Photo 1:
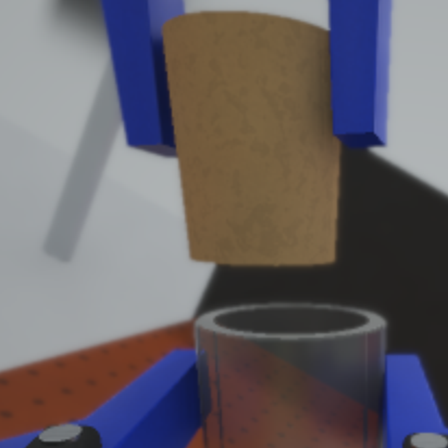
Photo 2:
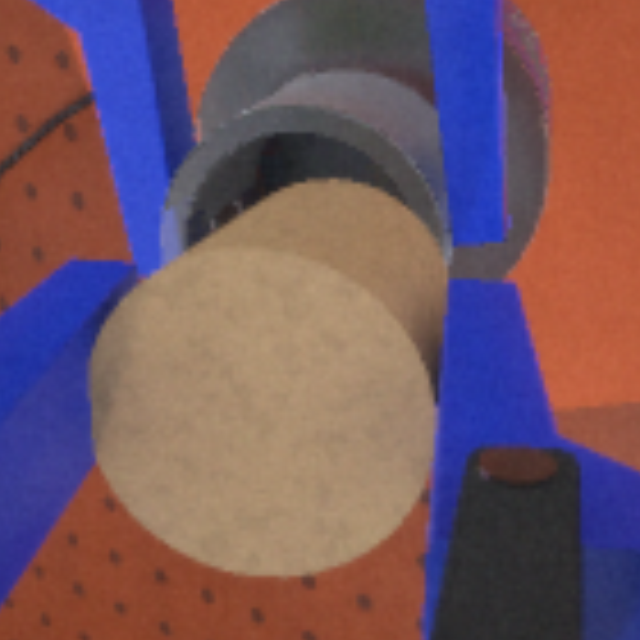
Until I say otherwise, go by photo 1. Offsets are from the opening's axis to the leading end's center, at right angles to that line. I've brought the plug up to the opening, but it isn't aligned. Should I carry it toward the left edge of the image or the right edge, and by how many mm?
The right edge, 4.9 mm

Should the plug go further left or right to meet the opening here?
right

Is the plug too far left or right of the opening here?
left

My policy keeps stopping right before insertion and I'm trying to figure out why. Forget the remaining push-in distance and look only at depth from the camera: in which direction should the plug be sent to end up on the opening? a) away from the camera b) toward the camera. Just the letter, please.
b
